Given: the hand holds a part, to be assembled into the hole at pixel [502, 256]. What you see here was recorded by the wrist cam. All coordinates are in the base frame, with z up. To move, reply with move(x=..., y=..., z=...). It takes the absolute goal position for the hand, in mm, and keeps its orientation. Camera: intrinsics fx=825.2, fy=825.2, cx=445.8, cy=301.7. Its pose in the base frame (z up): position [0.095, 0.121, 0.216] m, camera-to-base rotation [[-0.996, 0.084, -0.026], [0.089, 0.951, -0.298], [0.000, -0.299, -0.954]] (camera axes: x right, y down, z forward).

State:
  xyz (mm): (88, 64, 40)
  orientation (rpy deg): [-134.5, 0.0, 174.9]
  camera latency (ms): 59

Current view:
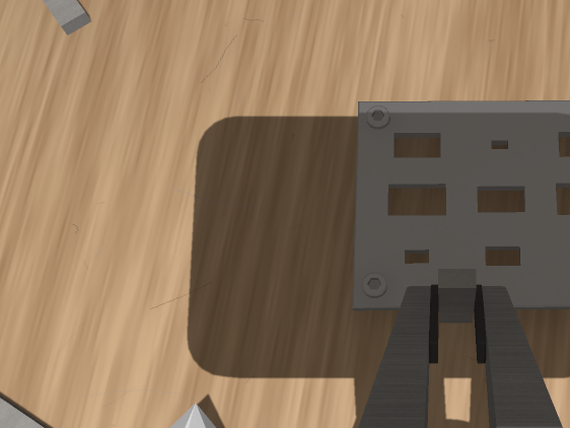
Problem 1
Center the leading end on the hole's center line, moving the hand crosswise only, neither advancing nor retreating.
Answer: move(x=75, y=48, z=40)
